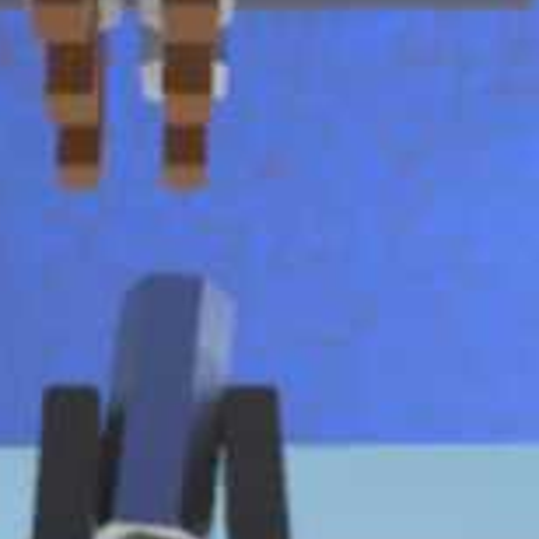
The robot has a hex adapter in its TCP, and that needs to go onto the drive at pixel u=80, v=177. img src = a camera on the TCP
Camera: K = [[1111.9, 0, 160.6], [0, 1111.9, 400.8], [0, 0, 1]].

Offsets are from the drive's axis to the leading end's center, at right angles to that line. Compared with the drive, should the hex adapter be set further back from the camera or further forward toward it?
Further back
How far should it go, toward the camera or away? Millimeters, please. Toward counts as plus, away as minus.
-13.2 mm
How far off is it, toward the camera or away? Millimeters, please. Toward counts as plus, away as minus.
+13.2 mm
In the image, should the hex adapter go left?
Yes
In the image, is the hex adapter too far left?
No
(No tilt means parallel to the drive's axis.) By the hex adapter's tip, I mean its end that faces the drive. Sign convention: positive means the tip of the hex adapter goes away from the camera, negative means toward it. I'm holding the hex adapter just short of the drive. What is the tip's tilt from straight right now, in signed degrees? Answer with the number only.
5
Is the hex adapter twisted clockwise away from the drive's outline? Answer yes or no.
Yes
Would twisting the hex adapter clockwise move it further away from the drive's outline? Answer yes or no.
Yes
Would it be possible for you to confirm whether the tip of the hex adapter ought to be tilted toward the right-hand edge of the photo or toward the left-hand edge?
It ought to be tilted toward the left-hand edge.
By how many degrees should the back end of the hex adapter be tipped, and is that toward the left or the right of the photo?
6°, toward the right.
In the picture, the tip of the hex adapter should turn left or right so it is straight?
left
